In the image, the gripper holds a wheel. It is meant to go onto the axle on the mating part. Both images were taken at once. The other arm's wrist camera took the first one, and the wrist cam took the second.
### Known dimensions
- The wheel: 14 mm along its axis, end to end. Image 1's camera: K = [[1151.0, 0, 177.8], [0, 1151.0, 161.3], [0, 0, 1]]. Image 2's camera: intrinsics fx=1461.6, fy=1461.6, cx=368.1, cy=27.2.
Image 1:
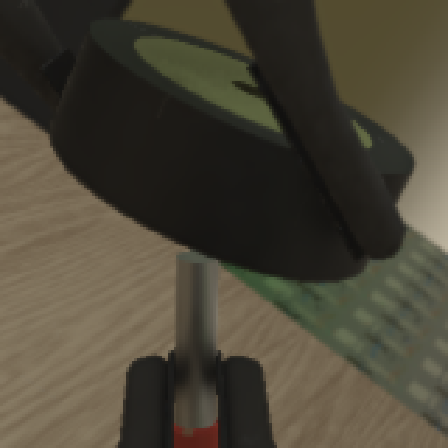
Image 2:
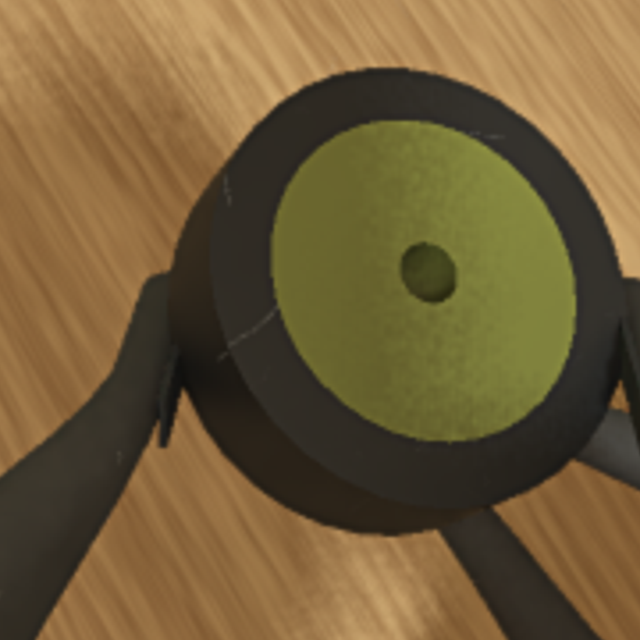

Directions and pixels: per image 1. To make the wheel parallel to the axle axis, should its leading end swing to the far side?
No
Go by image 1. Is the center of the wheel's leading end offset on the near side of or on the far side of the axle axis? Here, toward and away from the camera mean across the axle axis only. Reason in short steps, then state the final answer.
Leading end at (207, 196), axle at (197, 256)
Gap along the axis ≈ 8.3 mm
Pushed straight on, it lands at (205, 265)
Its miss has a component of 8.2 px to the near side
Scale that way ≈ 2.33 px/mm
Offset = 8.2 / 2.33 = 3.5 mm
Answer: Near side
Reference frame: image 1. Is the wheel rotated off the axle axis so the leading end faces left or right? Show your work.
Leading end at (207, 196)
10 mm back along its center line: (240, 120)
If it were straight, that would be at (209, 112)
The difference has a component of 31.4 px right
At about 8.67 px/mm, that's 31.4 / 8.67 = 3.6 mm
Its rear end leans asin(3.6 / 10) = 21° that way, so its leading end points left
Answer: Left
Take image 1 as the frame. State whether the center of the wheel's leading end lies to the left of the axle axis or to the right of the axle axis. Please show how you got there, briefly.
Leading end at (207, 196), axle at (197, 256)
Gap along the axis ≈ 8.3 mm
Pushed straight on, it lands at (205, 265)
Its miss has a component of 7.8 px right
Scale that way ≈ 8.31 px/mm
Offset = 7.8 / 8.31 = 0.9 mm
Answer: Right
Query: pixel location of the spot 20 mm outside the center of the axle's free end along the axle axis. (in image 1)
(201, 94)
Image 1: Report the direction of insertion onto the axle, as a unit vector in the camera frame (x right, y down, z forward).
[-0.02, 0.98, 0.20]
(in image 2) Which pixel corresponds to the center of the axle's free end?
(328, 309)
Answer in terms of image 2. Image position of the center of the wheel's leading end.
(369, 318)
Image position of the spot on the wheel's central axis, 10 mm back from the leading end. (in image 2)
(411, 286)
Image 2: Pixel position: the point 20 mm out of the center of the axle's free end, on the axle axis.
(344, 293)
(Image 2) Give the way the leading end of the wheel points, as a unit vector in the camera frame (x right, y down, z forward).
[-0.38, 0.45, 0.81]
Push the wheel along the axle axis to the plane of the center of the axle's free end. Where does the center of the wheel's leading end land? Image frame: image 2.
(361, 324)
